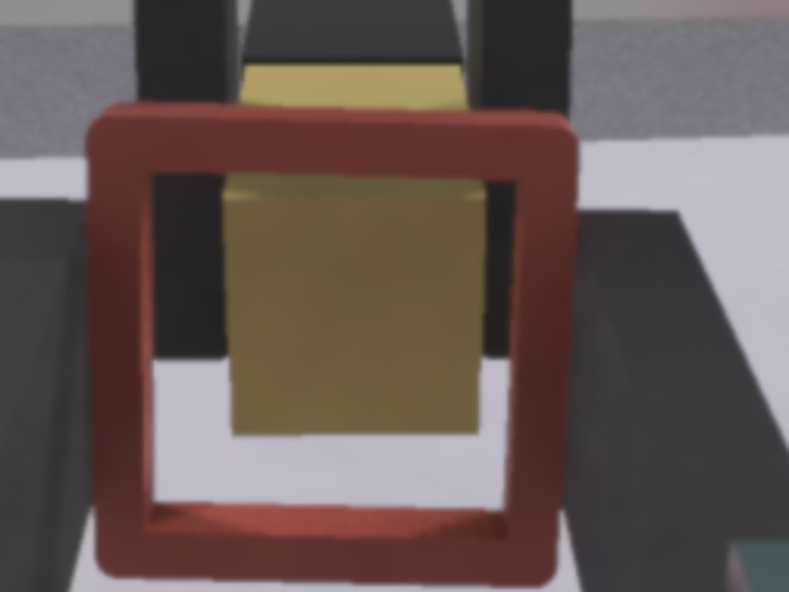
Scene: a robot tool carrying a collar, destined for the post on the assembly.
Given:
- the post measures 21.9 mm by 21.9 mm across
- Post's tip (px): (355, 320)
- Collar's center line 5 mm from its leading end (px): (330, 353)
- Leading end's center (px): (332, 336)
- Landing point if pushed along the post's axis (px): (333, 259)
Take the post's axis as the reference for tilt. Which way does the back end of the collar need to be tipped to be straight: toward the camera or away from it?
The back end needs to be tipped away from the camera.
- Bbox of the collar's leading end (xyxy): [98, 100, 573, 555]
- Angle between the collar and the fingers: 7.9 degrees
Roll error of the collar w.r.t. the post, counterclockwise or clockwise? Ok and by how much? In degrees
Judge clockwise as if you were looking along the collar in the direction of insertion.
Clockwise, 1.3 degrees
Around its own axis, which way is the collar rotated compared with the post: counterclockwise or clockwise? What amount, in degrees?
Clockwise, 1.3 degrees
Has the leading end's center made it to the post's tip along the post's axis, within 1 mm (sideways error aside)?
No
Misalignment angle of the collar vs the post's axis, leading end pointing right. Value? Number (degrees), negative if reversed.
+1.1
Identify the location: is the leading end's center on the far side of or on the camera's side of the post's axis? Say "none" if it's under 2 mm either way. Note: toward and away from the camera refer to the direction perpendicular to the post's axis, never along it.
Camera's side
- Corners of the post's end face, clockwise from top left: (223, 198), (486, 198), (479, 435), (231, 436)
